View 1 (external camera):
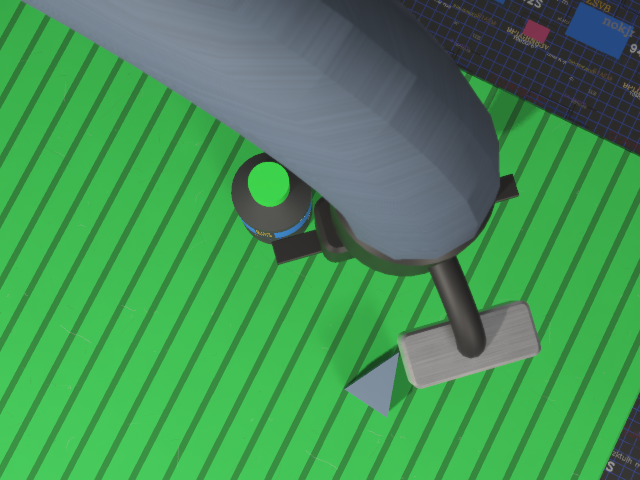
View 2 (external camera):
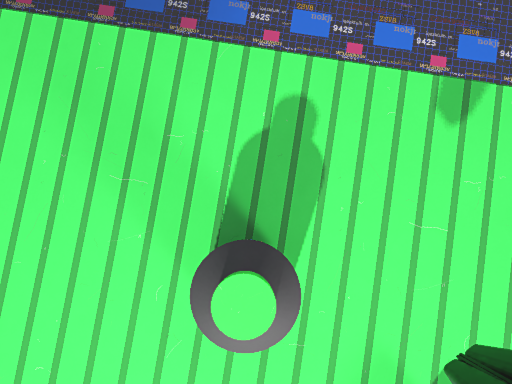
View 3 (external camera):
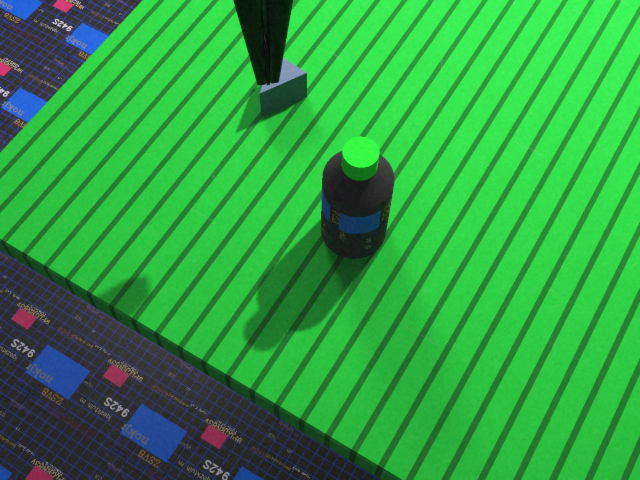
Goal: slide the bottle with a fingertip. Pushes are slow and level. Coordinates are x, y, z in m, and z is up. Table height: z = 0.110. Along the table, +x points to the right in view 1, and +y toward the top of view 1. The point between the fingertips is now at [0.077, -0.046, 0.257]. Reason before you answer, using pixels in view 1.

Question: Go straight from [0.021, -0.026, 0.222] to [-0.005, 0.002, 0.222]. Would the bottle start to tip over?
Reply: Center of mass: [273, 199]
Path: [296, 222] to [258, 182]
The push is 0.112 m up, and the edge of the base is 0.029 m past the center of mass.
Tipping takes table friction over about 0.3, and most tables have more.
Answer: Yes.
